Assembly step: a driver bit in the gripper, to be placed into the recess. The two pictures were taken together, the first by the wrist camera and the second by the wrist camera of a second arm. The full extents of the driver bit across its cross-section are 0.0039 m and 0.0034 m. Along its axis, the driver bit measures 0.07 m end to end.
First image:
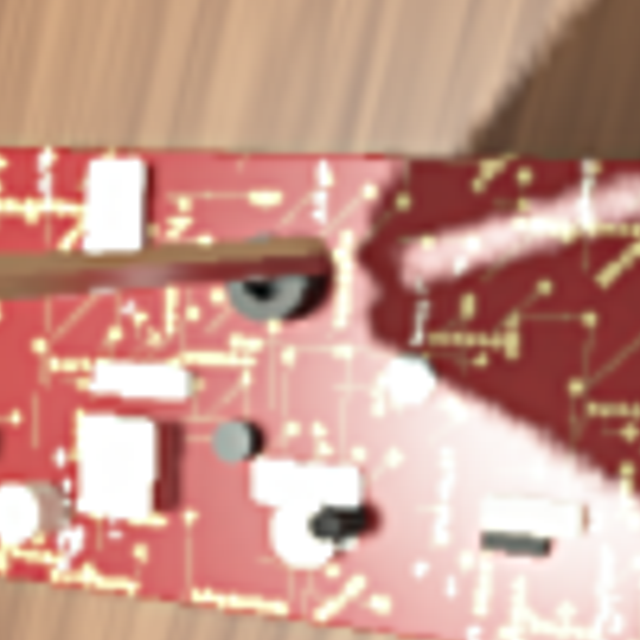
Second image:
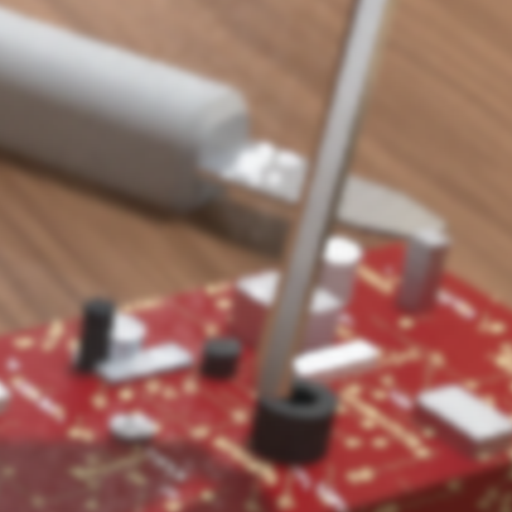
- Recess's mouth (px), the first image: [263, 278]
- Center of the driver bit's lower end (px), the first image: [316, 255]
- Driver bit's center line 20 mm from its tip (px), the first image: [178, 265]
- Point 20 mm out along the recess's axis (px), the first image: [162, 273]
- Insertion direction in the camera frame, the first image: [0.49, -0.09, 0.87]
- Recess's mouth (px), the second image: [298, 395]
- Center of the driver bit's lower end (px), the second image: [267, 393]
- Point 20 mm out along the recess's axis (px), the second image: [335, 206]
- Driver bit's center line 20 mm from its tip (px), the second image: [322, 189]
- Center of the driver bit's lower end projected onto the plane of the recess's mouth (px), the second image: [262, 419]
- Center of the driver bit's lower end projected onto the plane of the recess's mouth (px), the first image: [328, 256]

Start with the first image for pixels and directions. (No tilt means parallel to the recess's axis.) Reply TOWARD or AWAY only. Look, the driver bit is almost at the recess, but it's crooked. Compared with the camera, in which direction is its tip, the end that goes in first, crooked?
TOWARD

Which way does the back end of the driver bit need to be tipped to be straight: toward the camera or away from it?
The back end needs to be tipped toward the camera.

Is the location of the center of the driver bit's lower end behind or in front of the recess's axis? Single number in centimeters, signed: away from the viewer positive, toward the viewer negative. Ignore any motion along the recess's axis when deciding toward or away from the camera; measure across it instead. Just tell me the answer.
-0.65

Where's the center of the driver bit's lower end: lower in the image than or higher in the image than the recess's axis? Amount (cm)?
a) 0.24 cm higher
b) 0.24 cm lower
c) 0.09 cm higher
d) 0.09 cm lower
a

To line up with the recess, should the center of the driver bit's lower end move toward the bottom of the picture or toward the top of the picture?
Down

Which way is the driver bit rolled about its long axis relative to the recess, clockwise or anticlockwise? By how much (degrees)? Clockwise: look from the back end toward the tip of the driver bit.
Can't tell exactly from this view: probably between 31 degrees clockwise and 5 degrees anticlockwise. A closer look or another angle would help.

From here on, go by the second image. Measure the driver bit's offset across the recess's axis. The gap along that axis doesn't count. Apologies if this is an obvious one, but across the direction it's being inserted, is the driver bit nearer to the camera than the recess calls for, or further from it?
nearer

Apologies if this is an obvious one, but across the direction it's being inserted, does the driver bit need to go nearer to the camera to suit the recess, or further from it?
further
